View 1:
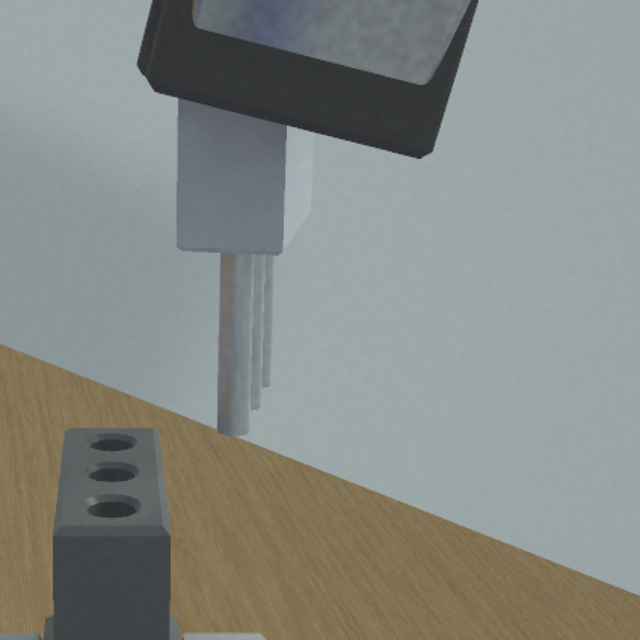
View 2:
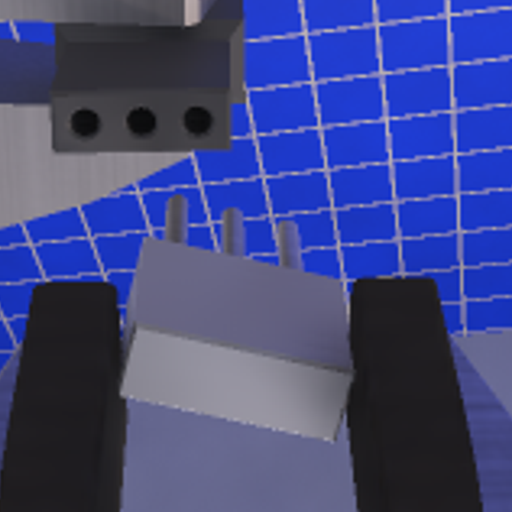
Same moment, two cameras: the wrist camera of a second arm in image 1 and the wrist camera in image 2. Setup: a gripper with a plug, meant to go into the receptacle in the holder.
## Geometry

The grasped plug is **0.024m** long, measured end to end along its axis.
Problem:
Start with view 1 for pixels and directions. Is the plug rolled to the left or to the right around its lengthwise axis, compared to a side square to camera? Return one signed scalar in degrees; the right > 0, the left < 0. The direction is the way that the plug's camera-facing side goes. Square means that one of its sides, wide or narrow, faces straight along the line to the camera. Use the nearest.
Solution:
-8
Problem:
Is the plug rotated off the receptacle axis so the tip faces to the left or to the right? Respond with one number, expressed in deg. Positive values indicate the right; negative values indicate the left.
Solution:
0
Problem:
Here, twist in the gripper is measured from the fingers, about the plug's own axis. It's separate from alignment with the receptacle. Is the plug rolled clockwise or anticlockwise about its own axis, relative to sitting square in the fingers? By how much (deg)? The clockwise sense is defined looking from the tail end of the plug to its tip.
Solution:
15° clockwise
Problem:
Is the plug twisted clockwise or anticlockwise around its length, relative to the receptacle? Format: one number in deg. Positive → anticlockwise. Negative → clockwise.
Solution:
-15
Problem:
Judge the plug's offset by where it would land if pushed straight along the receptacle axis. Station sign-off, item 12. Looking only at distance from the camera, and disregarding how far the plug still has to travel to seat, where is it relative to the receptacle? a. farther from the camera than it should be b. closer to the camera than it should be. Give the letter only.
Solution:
a
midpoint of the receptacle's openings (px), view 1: (111, 471)
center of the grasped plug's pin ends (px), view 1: (245, 405)
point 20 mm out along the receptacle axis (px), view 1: (111, 127)
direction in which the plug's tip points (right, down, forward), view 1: [0.00, 0.98, 0.21]
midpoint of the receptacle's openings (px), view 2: (140, 122)
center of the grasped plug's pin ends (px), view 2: (232, 217)
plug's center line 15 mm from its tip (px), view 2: (234, 313)
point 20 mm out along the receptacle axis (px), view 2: (122, 238)
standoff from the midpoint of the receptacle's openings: 1.4 mm
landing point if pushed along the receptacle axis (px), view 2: (232, 209)
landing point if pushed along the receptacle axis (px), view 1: (245, 426)
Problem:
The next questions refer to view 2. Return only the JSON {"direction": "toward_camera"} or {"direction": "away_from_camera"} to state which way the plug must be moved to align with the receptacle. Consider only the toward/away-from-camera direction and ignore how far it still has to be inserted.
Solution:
{"direction": "toward_camera"}
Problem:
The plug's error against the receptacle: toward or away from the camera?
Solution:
Away
